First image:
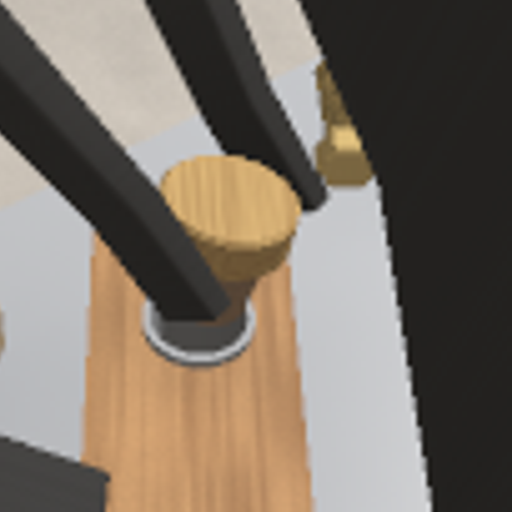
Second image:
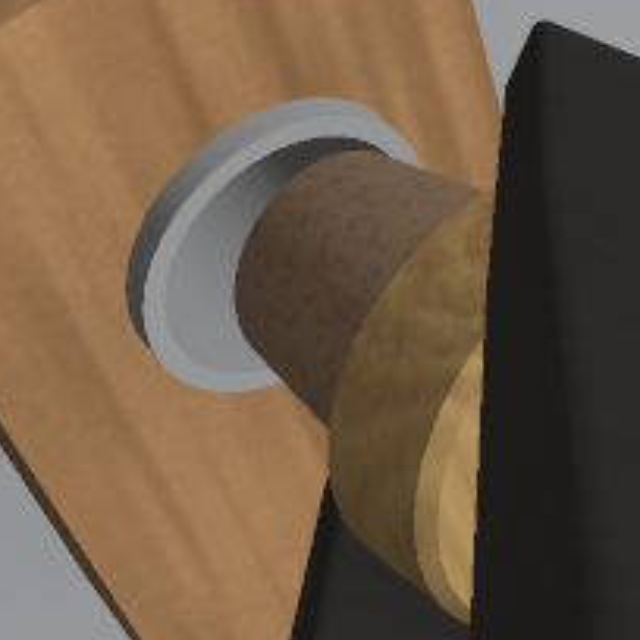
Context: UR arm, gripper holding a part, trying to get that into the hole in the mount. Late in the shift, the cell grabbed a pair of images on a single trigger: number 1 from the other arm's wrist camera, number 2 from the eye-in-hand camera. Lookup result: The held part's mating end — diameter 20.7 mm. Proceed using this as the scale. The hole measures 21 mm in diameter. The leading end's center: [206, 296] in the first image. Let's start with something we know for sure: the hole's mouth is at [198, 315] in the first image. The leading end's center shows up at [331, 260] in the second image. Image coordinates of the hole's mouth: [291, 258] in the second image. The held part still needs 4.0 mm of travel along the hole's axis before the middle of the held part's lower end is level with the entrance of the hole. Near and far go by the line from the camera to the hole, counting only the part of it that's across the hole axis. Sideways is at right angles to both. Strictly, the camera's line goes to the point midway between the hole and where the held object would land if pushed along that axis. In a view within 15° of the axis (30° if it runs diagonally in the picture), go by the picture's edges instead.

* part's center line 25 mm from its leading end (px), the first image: [227, 207]
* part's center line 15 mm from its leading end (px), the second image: [466, 349]
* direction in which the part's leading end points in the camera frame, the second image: [-0.67, -0.39, 0.63]
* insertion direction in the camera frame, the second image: [-0.59, -0.54, 0.60]
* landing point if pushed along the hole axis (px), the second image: [302, 230]
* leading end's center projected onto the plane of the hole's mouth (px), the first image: [206, 309]
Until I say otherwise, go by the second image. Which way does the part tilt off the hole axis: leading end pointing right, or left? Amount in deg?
left, 9 degrees
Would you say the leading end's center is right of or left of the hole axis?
right
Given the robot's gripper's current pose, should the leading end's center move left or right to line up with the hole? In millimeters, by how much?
left, 2.0 mm
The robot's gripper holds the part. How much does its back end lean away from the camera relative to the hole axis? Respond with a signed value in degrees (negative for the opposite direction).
-4
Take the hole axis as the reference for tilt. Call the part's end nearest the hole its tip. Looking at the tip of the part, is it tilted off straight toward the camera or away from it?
Away
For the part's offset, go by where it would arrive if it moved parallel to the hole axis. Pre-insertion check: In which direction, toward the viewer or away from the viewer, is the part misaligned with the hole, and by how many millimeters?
Toward the viewer, 1.3 mm
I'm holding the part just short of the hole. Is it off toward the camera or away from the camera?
It's off toward the camera.
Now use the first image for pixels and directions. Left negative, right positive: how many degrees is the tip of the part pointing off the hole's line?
-7°
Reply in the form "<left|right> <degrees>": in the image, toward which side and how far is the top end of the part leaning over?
right 7
